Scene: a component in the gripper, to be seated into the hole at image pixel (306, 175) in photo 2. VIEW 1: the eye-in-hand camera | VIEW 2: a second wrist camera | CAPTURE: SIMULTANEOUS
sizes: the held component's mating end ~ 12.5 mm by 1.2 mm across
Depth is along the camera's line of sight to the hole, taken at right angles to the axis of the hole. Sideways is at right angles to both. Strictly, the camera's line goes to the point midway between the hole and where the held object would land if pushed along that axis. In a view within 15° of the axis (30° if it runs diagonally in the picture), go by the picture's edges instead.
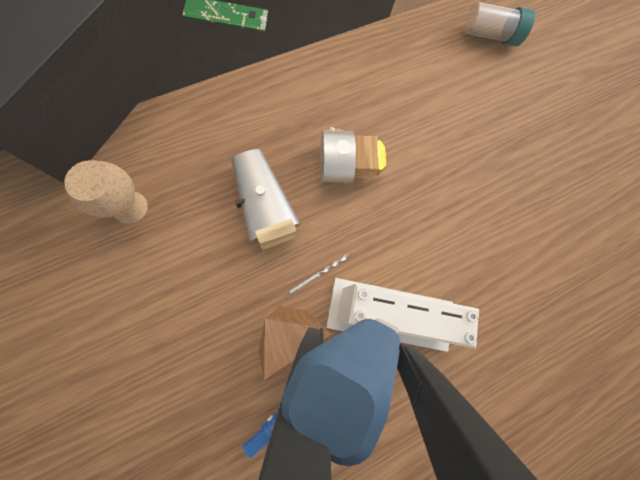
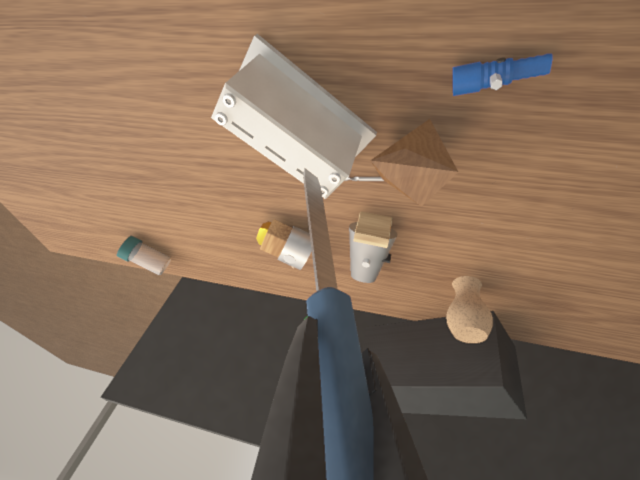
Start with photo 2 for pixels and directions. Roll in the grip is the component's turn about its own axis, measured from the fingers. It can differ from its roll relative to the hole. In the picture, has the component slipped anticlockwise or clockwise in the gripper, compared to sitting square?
clockwise
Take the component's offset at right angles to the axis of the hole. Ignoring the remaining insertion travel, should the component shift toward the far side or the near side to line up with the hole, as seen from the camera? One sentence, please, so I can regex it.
It should shift toward the far side.
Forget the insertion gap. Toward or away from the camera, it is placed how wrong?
Too much toward the camera
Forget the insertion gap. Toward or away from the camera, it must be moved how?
Away from the camera
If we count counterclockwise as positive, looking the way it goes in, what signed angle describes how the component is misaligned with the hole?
-15°
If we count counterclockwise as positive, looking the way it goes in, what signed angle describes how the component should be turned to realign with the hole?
15°
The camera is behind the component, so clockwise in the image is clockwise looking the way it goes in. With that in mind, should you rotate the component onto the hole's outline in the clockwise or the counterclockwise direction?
Rotate it in the counterclockwise direction.
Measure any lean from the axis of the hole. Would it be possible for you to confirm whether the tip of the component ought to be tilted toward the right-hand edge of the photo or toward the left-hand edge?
It ought to be tilted toward the right-hand edge.
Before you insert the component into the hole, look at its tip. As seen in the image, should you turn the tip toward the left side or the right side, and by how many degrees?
The right side, 21 degrees
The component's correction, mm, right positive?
-2 mm
